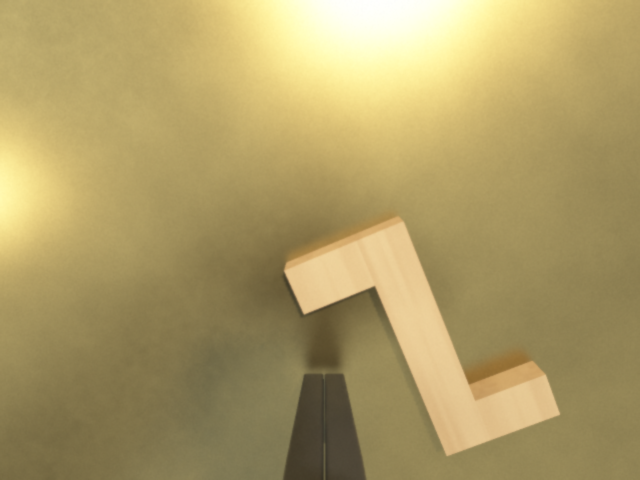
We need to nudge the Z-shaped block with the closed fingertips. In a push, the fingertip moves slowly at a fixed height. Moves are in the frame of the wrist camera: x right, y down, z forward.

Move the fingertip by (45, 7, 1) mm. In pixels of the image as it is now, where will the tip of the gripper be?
(453, 400)

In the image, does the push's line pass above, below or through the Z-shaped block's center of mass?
Below it

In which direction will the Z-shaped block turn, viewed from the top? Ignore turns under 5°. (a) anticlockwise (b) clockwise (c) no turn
a

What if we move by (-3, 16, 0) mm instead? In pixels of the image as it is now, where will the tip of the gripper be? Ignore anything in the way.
(314, 426)
